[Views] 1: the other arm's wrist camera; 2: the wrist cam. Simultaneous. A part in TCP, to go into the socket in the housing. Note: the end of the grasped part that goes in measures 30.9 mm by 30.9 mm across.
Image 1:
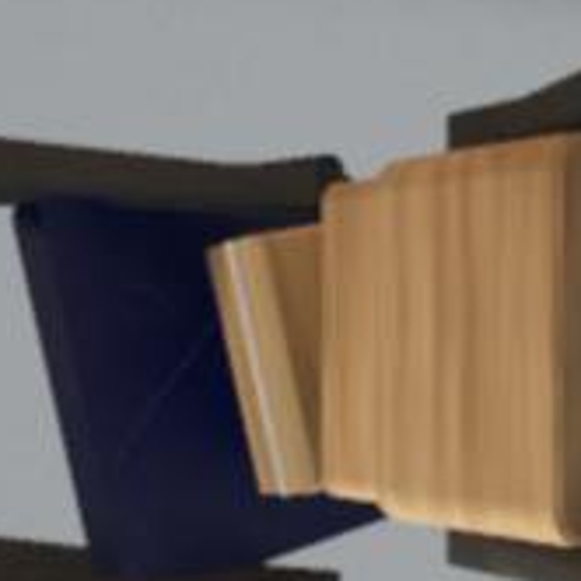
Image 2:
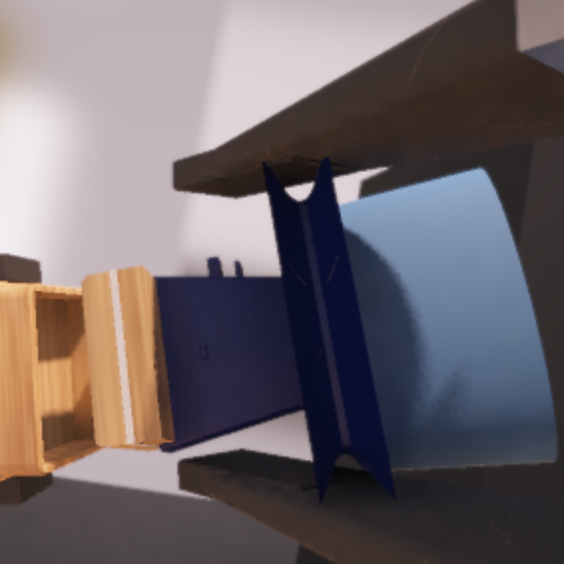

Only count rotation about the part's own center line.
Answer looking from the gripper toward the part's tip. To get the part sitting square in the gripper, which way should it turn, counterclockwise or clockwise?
Counterclockwise
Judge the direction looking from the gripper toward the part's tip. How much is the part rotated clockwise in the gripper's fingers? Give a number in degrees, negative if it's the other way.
11.5
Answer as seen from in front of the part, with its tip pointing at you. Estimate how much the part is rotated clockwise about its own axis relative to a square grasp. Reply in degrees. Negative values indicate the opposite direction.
-11.5
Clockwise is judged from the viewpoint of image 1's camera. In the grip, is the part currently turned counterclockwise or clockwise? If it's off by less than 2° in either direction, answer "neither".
Counterclockwise
